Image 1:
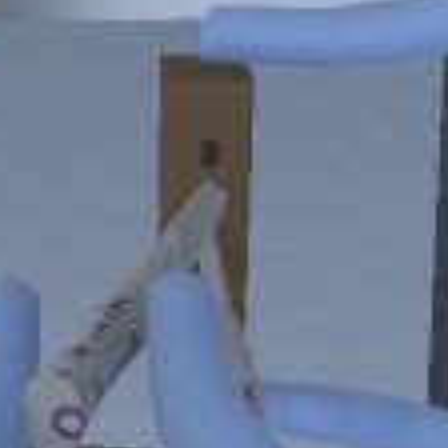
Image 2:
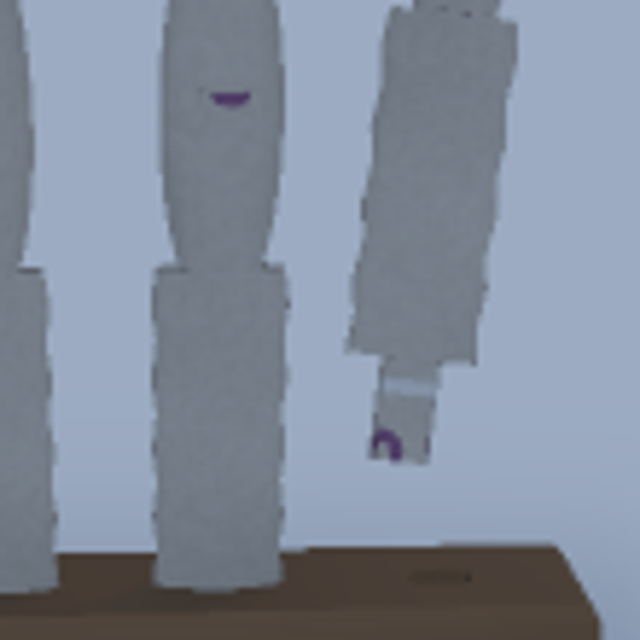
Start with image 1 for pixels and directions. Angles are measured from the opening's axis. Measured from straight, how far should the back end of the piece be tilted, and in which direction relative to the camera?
11°, away from the camera
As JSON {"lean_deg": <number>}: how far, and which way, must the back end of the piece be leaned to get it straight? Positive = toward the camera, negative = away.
{"lean_deg": -11}
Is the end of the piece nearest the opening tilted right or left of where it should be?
right
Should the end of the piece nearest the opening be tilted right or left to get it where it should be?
left
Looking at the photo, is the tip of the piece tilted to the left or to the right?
To the right.
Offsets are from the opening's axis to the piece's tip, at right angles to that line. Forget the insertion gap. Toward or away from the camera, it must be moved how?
Toward the camera
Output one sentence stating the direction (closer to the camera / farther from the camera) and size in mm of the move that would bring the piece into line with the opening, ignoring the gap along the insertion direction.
Move it 3.5 mm closer to the camera.
